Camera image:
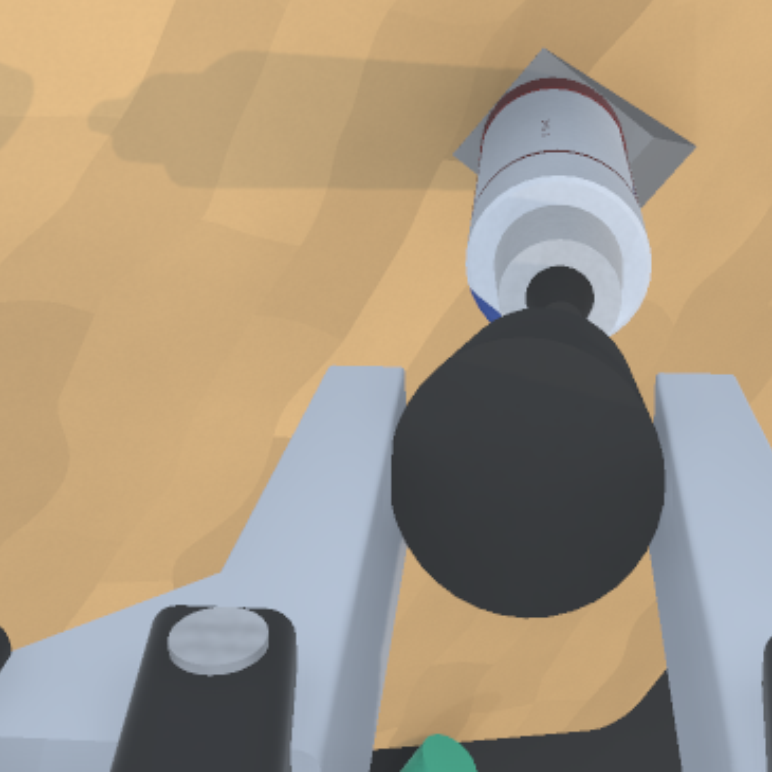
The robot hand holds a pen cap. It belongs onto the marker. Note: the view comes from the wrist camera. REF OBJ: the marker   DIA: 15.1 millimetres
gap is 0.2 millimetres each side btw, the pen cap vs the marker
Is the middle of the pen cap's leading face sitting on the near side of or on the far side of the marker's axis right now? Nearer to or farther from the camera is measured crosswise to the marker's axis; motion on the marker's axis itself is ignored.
far side
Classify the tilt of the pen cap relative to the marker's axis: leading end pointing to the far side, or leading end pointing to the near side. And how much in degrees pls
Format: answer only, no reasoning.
18° to the far side
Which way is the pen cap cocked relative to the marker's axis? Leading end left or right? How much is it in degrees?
1° right
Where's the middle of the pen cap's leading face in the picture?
(542, 401)
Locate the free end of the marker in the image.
(560, 321)
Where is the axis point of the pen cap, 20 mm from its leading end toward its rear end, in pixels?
(536, 427)
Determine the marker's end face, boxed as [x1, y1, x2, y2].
[539, 301, 582, 341]
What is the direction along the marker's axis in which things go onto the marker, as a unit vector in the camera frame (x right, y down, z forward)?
[0.08, -0.24, 0.97]
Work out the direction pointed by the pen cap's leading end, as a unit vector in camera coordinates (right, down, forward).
[0.11, 0.08, 0.99]
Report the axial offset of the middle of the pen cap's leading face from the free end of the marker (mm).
14.7
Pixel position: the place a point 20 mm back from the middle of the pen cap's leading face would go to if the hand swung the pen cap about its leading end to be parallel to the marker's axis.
(543, 504)
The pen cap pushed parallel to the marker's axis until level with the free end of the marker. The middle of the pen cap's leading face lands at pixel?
(541, 342)
